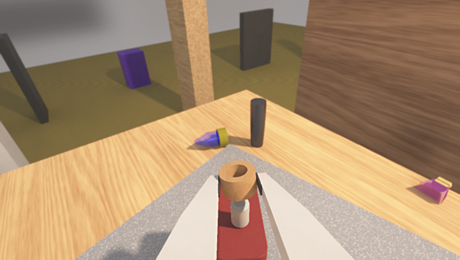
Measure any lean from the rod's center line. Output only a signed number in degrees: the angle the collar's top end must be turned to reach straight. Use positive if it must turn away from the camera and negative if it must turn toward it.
-9
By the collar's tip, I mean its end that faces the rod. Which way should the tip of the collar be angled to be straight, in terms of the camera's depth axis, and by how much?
Away from the camera, 9°
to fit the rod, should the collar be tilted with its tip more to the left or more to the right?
left
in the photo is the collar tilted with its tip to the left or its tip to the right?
right
